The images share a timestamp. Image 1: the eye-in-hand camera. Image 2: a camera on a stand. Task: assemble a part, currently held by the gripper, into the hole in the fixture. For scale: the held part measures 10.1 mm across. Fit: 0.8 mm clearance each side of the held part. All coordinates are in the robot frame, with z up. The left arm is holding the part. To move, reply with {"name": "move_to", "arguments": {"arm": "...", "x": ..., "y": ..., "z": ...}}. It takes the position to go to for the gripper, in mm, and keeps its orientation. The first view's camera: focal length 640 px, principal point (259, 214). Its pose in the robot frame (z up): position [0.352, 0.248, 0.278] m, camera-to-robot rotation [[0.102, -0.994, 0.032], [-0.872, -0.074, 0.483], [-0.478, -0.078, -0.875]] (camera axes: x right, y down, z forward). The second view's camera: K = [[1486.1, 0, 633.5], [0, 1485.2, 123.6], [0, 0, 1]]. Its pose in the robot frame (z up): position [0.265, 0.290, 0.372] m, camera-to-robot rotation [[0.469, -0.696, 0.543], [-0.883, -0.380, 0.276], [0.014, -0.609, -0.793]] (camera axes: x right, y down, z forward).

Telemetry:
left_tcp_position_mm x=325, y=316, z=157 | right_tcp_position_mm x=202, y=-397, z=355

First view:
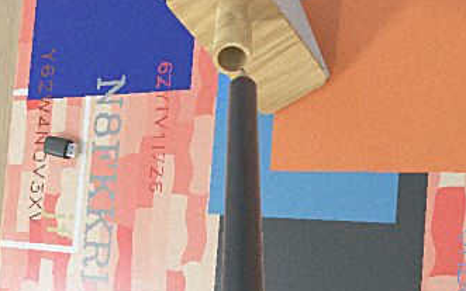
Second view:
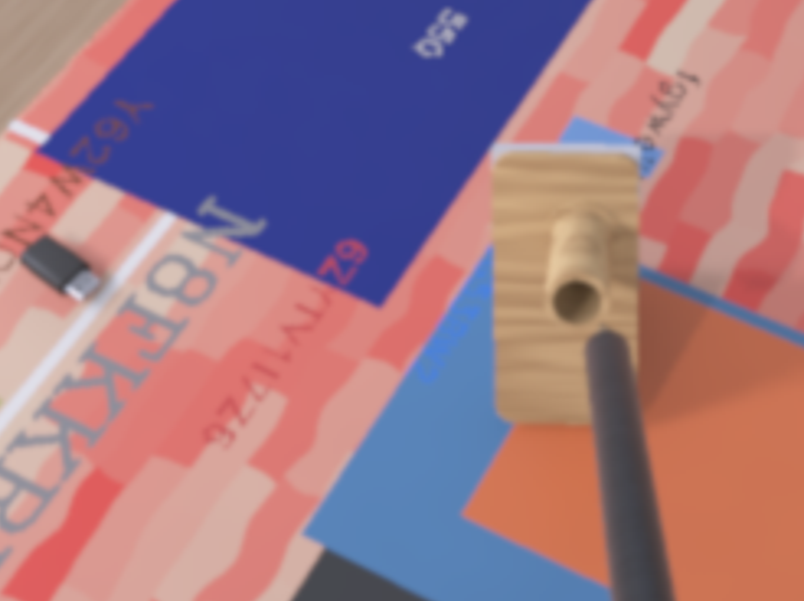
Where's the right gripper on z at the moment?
355
